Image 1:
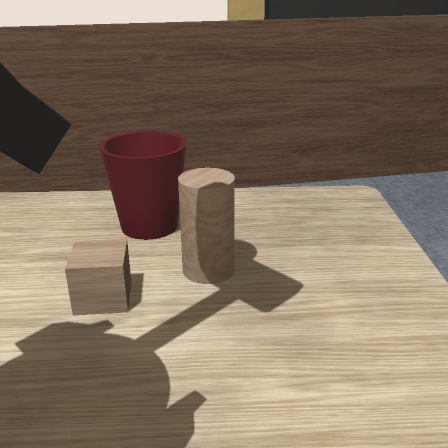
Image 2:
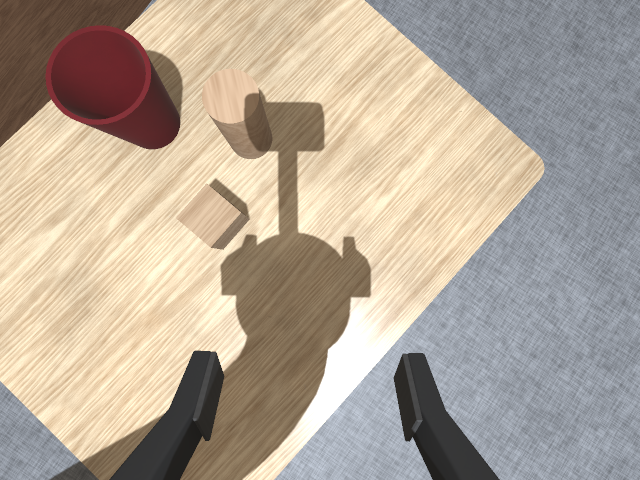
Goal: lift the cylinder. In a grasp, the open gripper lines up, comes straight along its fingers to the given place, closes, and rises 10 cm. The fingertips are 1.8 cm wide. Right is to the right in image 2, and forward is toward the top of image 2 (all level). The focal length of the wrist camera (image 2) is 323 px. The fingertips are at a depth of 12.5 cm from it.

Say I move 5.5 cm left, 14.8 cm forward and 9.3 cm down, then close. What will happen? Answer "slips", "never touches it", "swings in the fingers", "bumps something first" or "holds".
holds

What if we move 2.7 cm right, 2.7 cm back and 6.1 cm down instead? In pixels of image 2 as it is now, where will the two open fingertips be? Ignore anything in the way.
(298, 379) and (417, 380)

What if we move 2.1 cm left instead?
(164, 364) and (342, 366)

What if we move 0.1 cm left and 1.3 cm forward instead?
(217, 328) and (392, 330)

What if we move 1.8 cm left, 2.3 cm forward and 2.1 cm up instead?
(147, 311) and (358, 314)

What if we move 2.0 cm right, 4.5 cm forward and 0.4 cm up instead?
(273, 246) and (448, 249)

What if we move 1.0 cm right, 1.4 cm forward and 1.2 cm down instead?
(254, 320) and (413, 322)

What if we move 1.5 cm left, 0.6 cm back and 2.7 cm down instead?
(205, 360) and (351, 361)

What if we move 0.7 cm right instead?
(240, 363) and (416, 365)
